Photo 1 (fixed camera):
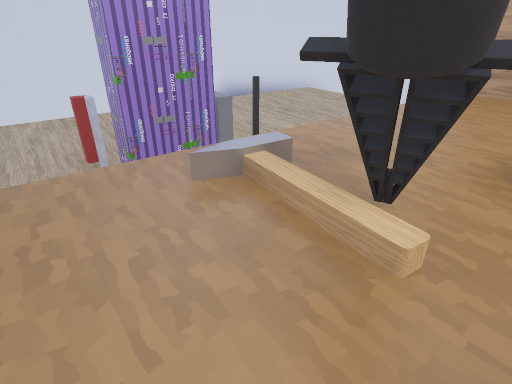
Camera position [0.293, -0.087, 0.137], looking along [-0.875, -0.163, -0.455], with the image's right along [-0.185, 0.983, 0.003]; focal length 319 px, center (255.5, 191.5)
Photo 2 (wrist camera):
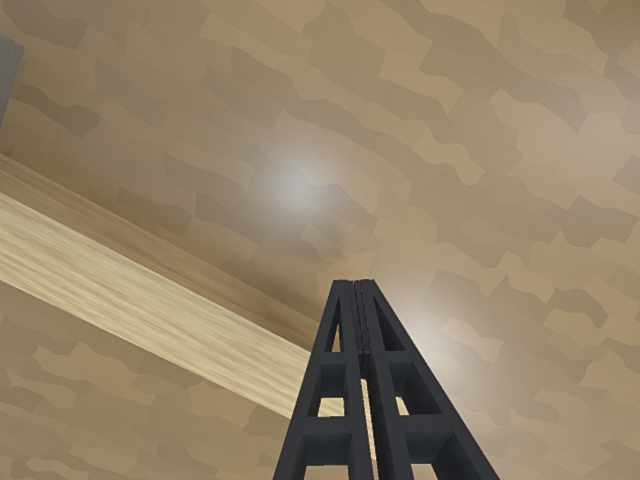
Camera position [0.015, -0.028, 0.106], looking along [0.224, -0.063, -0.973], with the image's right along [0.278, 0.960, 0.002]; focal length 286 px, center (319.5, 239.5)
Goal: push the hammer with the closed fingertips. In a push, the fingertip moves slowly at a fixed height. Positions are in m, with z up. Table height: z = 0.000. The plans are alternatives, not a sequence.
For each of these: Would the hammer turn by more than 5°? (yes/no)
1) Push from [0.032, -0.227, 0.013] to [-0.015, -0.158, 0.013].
no
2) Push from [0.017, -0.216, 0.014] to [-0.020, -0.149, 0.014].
yes
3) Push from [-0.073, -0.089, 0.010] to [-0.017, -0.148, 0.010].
no
